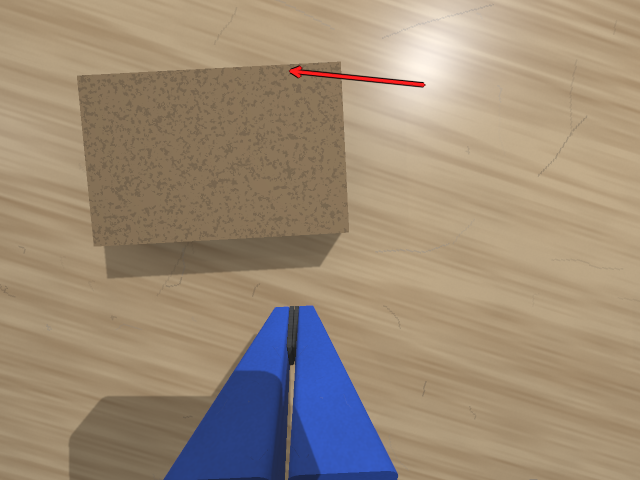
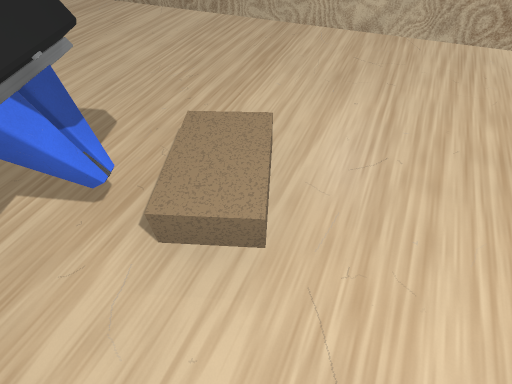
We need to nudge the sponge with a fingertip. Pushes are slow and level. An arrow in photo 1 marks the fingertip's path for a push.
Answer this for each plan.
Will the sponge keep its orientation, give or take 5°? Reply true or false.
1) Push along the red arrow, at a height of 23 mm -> false
